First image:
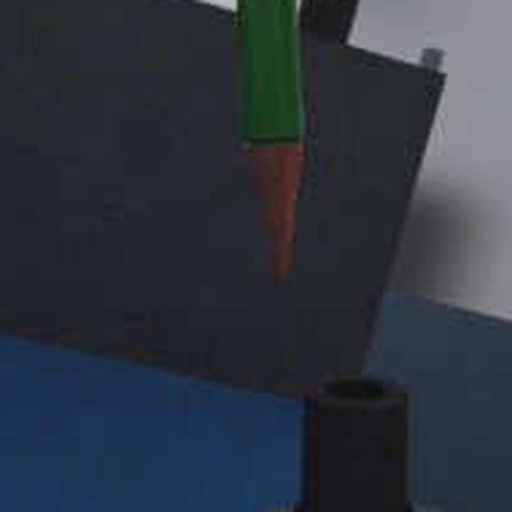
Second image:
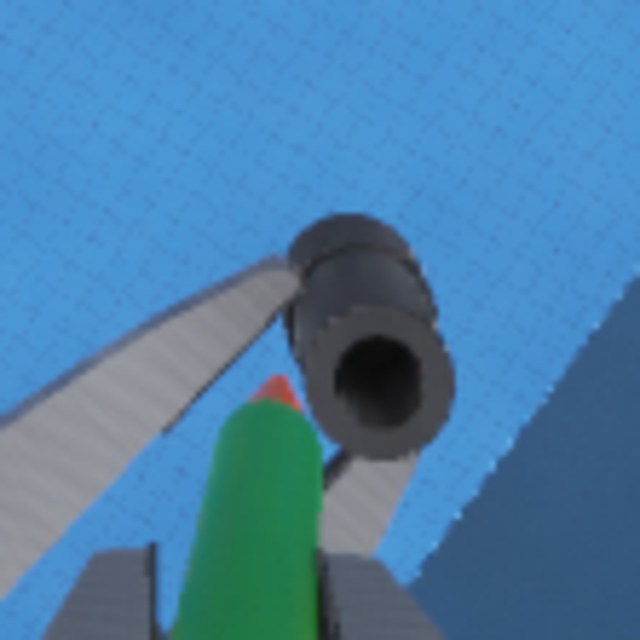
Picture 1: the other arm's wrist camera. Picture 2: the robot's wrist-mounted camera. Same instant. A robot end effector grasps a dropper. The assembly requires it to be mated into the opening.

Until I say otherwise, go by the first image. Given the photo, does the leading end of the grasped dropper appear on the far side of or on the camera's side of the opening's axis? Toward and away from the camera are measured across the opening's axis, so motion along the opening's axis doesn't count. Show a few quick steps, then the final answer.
The first image: tip at (281, 277), opening at (355, 389)
The second image: tip at (278, 382), opening at (379, 382)
Let g be the gap along the axis, d the offset away from the first image's camera, and s the offset to the right in the first image
s ≈ -16.0 mm
In the first image it looks 20.2 mm out along the axis: 0.95 g + 0.3 d + 0.01 s = 20.2
In the second image it looks -12.7 mm across the axis (right is positive): 0.88 d + 0.47 s = -12.7
Solving: g = 23.3 mm, d = -5.9 mm
=> Camera's side
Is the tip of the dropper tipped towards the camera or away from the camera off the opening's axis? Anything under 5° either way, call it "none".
none
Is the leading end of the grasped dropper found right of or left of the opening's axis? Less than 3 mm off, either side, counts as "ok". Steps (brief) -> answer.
Tip at (281, 277), opening at (355, 389)
Gap along the axis ≈ 23.3 mm
Pushed straight in, it lands at (277, 395)
Its miss has a component of 78.4 px left
Scale that way ≈ 4.89 px/mm
Offset = 78.4 / 4.89 = 16.0 mm
=> Left
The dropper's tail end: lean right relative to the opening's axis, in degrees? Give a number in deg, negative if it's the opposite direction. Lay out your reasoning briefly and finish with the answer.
Tip at (281, 277)
50 mm back along its center line: (268, 34)
If it were straight, that would be at (289, 34)
The difference has a component of 20.6 px left
At about 4.72 px/mm, that's 20.6 / 4.72 = 4.4 mm
Its tail end leans asin(4.4 / 50) = 5° that way, so its tip points right
=> -5
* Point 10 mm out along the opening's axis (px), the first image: (356, 339)
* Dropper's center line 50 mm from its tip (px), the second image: (258, 528)
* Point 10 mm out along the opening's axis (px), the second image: (387, 407)
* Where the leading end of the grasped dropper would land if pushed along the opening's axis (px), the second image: (271, 327)
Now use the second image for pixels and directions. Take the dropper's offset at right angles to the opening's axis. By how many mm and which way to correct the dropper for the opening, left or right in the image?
13.6 mm right
